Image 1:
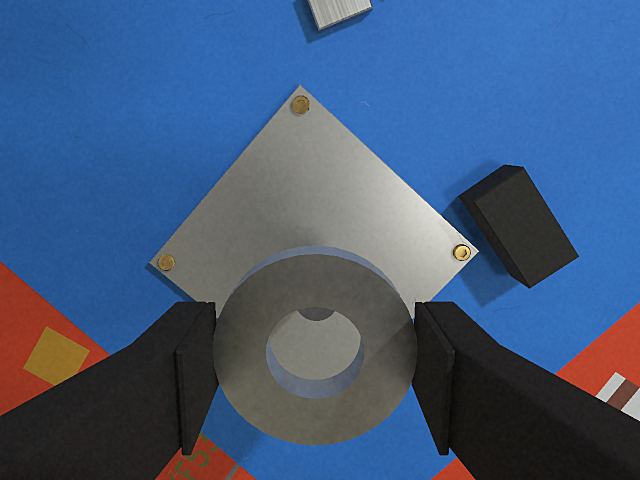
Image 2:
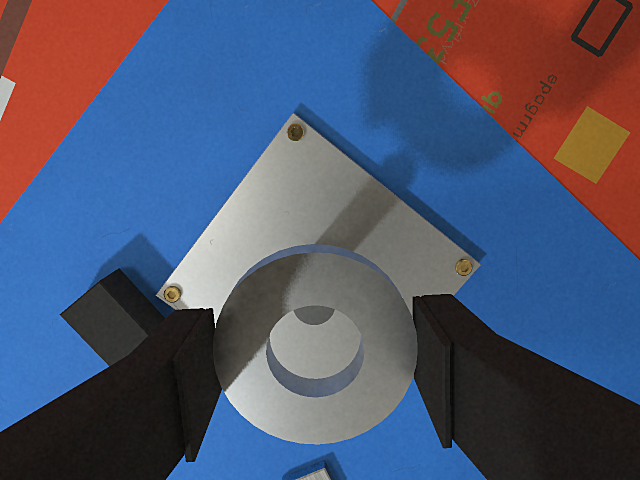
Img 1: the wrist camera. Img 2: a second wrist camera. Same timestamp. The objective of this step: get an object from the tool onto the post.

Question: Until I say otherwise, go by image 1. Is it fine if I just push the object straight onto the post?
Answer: Yes. It's lined up and straight, so guide it straight on.
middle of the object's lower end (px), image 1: x=315, y=337
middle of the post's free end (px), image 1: x=316, y=300
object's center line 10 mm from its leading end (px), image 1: x=315, y=353
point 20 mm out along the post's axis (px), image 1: x=316, y=322
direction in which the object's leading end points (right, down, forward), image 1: [0.00, -0.21, 0.98]
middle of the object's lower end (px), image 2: x=315, y=336
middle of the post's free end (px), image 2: x=314, y=304
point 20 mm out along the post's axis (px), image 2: x=313, y=327
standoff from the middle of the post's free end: 29 mm
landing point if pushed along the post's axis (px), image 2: x=315, y=302
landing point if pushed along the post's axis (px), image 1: x=315, y=303

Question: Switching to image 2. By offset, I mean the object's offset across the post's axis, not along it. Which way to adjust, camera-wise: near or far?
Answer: Far.

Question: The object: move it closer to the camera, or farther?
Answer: Farther
